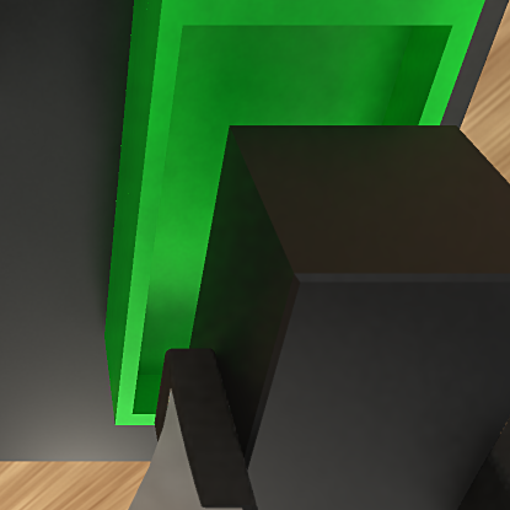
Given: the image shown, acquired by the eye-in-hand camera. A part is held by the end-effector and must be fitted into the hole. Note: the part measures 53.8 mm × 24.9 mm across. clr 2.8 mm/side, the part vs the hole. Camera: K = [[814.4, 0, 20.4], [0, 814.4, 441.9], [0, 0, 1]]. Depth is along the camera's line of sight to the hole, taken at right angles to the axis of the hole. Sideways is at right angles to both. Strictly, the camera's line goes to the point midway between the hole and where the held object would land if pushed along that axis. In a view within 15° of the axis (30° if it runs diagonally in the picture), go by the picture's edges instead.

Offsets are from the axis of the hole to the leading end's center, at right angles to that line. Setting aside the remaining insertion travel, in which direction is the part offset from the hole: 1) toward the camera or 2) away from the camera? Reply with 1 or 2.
2
